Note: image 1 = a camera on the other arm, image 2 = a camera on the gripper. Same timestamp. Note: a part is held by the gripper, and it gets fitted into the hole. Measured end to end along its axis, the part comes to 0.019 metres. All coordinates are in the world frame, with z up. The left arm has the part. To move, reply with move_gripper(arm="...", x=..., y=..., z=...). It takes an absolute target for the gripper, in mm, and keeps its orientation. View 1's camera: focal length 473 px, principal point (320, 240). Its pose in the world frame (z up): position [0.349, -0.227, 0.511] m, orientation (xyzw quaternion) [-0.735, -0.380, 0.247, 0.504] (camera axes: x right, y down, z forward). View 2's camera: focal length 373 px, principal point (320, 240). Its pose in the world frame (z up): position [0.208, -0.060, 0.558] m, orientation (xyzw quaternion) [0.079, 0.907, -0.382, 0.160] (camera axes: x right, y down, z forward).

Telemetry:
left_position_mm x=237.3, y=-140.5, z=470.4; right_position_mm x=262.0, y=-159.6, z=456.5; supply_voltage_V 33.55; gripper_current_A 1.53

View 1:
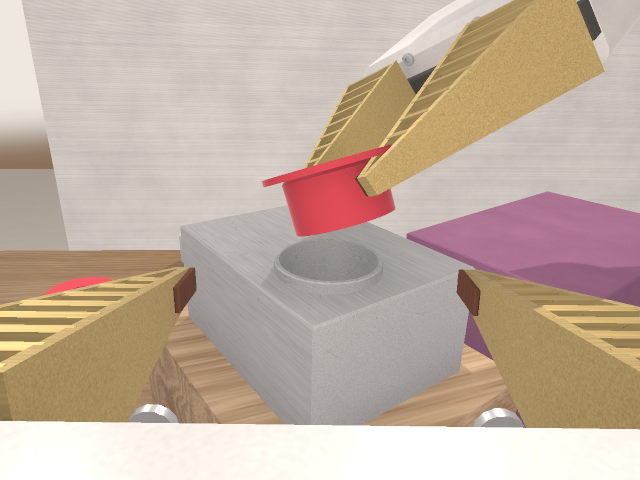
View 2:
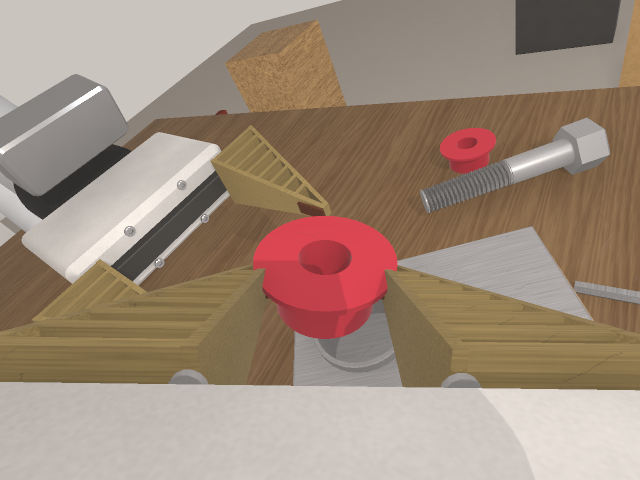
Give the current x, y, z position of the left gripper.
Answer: x=237.3, y=-140.5, z=470.4
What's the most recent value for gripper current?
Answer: 1.53 A
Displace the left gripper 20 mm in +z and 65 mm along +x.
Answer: move_gripper(arm="left", x=302.3, y=-140.5, z=490.4)
